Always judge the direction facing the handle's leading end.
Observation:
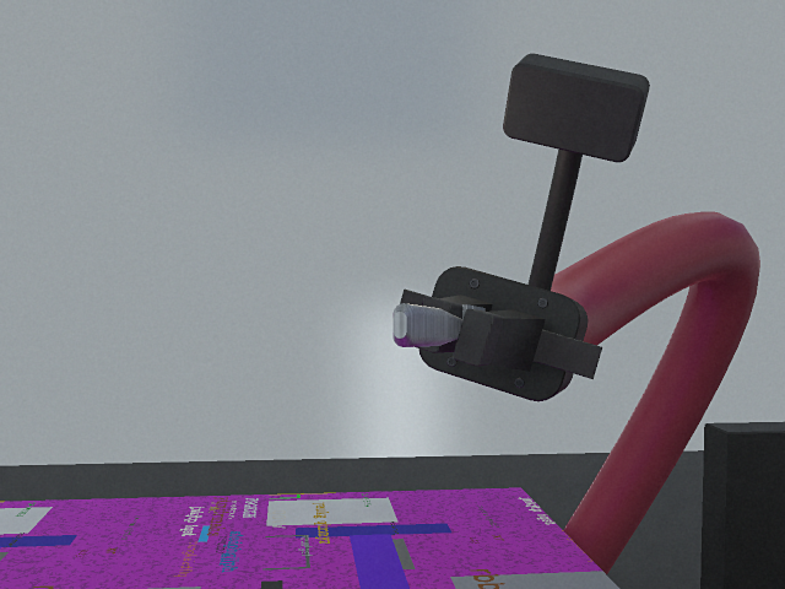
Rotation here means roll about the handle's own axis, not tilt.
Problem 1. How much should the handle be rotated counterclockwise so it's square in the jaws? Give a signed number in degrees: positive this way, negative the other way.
-16
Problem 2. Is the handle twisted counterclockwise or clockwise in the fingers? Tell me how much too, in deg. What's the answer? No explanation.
counterclockwise, 16°
